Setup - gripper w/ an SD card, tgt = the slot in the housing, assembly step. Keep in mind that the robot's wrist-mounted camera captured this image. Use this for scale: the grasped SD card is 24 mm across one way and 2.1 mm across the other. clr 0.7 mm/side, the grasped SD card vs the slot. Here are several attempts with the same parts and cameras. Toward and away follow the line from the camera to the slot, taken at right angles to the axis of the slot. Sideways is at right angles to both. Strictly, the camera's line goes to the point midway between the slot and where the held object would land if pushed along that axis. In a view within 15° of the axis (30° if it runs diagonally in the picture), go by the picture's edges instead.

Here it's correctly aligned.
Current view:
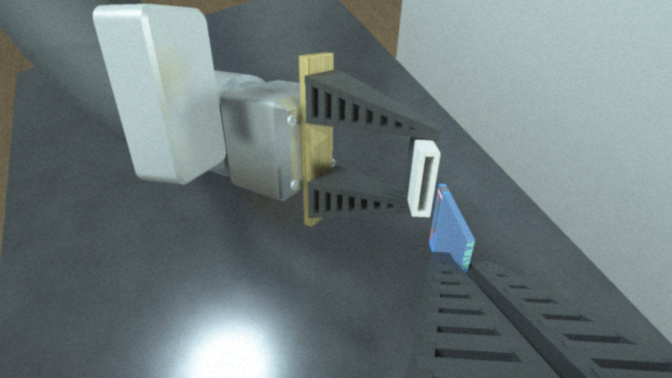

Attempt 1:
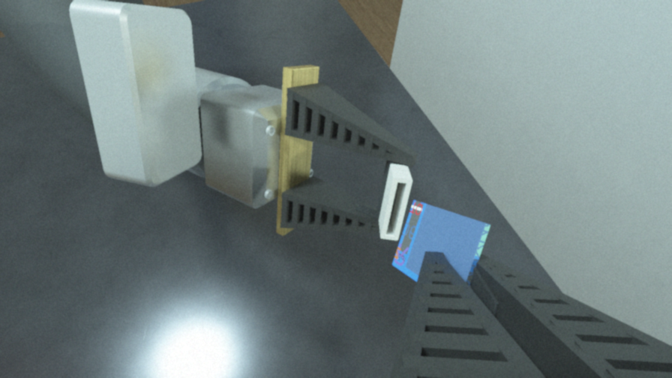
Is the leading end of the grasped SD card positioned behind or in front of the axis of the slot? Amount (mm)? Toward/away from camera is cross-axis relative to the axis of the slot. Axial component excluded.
3 mm in front

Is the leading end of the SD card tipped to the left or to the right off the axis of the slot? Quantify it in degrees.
29° left

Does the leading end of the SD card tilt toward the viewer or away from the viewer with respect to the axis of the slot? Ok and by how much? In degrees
10° away

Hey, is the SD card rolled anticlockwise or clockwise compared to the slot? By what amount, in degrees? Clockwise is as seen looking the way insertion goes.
16° clockwise

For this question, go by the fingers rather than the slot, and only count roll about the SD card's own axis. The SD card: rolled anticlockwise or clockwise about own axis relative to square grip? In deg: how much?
18° clockwise

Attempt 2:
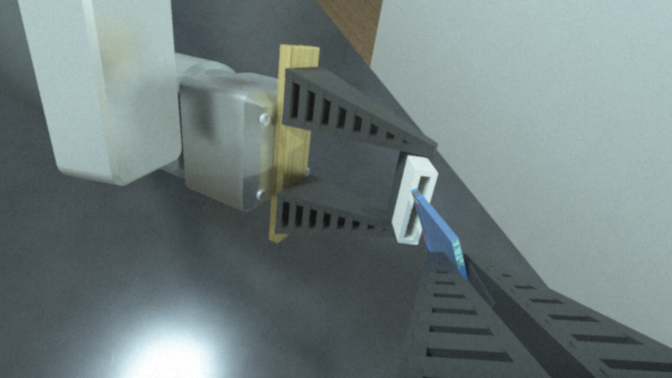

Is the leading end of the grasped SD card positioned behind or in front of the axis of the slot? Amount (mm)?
2 mm behind

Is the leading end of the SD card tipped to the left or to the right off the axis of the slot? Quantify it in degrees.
6° left

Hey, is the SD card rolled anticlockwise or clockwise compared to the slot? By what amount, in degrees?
27° anticlockwise

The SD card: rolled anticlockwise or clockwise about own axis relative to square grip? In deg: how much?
21° anticlockwise

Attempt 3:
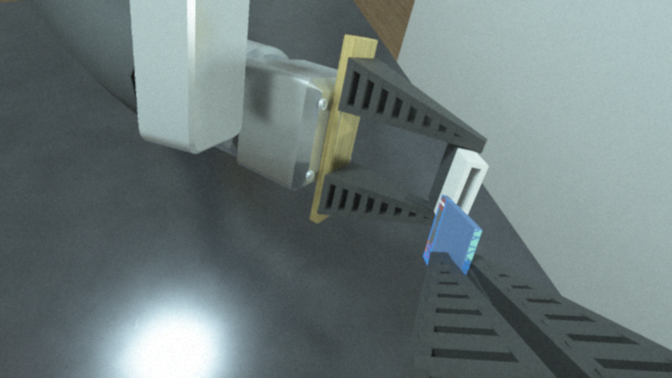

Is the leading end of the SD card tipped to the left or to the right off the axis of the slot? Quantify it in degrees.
6° left

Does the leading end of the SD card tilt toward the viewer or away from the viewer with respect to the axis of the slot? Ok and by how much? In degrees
9° away

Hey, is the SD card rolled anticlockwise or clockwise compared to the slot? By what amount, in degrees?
0°

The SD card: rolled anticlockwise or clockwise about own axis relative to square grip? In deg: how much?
10° clockwise

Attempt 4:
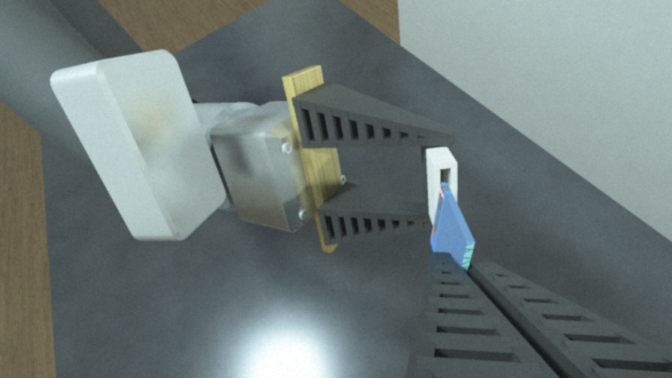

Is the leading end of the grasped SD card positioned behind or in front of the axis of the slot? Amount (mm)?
1 mm behind

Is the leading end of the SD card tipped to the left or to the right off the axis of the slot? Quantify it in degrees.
1° right

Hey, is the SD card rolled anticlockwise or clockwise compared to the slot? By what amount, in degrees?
10° clockwise

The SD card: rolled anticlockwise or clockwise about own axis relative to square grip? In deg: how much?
0°

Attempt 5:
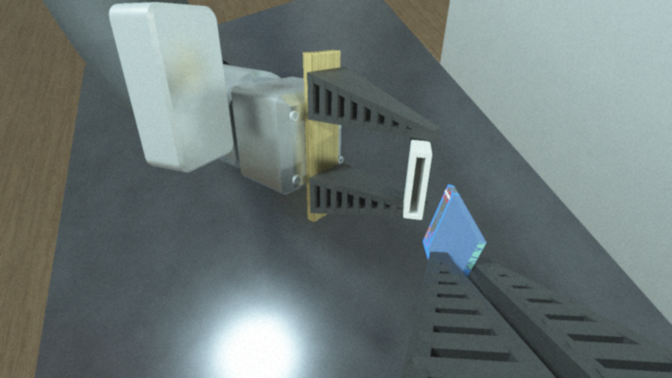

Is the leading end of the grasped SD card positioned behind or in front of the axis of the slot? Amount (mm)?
2 mm behind

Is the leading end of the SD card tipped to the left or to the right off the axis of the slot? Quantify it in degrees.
8° left

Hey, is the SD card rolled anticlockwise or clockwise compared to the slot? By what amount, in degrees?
13° clockwise

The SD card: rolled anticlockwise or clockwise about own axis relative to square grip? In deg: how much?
13° clockwise

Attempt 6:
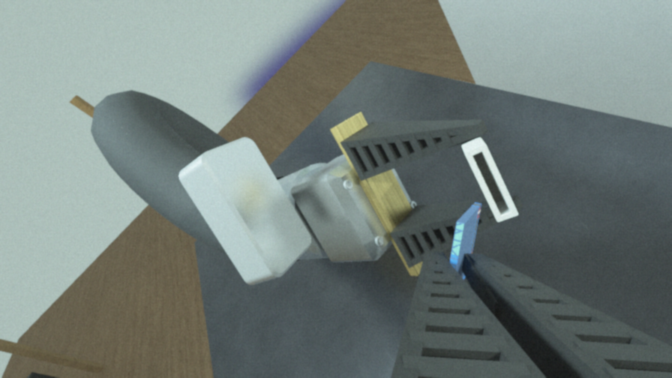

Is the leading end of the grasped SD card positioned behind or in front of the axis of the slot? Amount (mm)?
11 mm behind

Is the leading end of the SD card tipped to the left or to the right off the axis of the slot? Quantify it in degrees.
10° right

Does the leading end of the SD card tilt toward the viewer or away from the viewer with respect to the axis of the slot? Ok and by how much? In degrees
16° away

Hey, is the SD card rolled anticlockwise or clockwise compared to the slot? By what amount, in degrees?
32° clockwise

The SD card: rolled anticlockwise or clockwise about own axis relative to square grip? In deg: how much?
4° clockwise

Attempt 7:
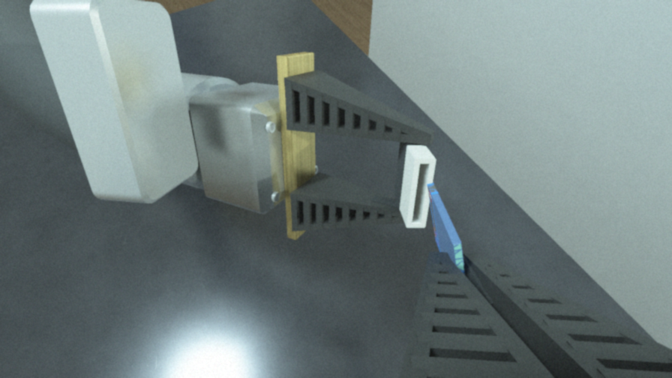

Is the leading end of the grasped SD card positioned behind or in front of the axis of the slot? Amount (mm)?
1 mm behind

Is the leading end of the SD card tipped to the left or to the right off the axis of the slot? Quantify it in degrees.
4° right

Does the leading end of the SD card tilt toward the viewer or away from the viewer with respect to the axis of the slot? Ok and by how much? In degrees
0°

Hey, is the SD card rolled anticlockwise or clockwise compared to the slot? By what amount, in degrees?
16° anticlockwise

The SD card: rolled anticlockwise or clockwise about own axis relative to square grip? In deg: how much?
16° anticlockwise
